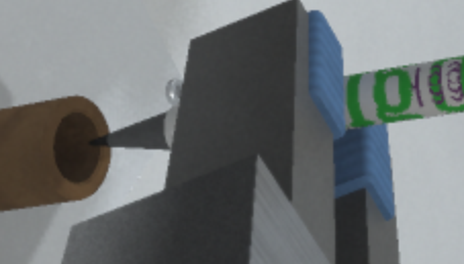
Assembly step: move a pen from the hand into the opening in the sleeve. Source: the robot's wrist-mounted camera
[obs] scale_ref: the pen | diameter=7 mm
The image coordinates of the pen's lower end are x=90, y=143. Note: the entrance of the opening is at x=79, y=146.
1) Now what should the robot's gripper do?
It's lined up and straight, so push it straight in.
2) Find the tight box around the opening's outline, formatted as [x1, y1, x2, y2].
[55, 111, 102, 182]
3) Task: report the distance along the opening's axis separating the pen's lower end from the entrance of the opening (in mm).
2.3
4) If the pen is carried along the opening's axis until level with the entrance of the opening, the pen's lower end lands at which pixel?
x=78, y=145
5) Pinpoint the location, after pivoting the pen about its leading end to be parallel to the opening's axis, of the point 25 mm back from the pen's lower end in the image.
x=230, y=119
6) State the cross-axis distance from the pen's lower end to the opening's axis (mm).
0.4
